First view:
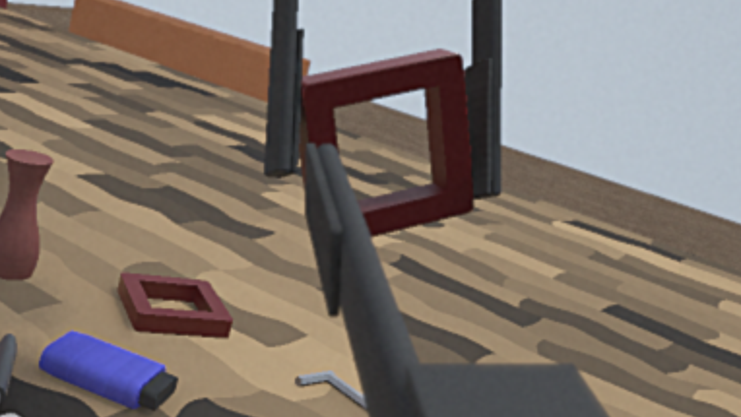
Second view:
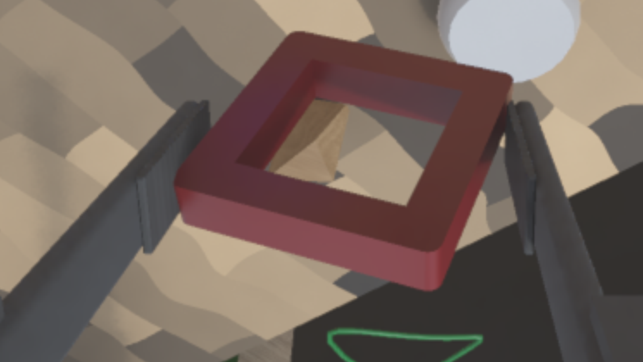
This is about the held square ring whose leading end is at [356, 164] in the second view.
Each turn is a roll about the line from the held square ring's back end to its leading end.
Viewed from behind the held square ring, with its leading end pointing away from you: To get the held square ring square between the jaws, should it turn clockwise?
No

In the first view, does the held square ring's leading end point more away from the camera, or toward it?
Toward

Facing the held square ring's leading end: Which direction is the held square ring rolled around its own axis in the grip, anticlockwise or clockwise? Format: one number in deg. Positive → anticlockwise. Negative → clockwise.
+18.9

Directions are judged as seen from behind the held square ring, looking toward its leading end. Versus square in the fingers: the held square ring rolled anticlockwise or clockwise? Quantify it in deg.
Clockwise, 18.9°
